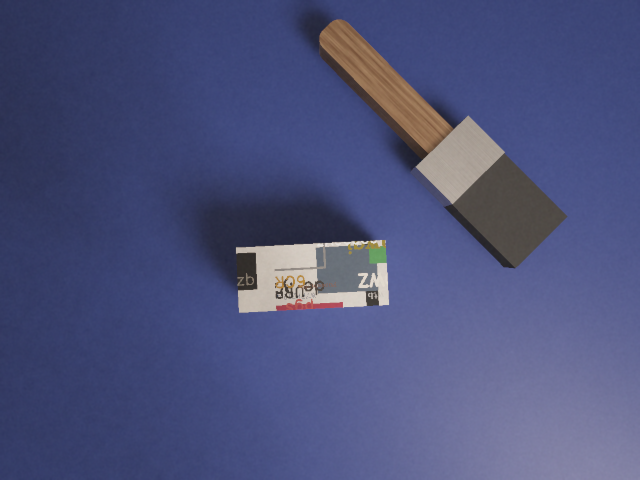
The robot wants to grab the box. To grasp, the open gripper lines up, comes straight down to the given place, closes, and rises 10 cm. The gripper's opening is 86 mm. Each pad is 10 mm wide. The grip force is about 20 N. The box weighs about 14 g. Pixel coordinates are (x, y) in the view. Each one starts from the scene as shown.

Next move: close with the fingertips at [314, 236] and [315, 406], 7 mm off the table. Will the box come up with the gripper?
Yes.

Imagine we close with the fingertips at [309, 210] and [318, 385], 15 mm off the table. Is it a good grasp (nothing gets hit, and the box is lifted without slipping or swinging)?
Yes

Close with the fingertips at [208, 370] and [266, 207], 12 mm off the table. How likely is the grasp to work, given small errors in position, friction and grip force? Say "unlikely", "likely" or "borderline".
unlikely

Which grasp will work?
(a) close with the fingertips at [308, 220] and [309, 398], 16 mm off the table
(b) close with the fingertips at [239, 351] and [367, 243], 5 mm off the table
(a)

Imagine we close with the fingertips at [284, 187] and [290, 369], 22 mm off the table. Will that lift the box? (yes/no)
yes

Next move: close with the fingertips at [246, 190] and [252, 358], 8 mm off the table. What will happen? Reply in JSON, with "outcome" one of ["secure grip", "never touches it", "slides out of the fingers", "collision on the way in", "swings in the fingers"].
{"outcome": "secure grip"}

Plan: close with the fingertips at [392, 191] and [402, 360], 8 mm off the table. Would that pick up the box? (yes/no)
no

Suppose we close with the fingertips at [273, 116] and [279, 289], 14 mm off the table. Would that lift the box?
No

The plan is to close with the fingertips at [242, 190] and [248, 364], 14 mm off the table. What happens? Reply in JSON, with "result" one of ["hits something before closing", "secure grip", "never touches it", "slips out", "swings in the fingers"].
{"result": "secure grip"}
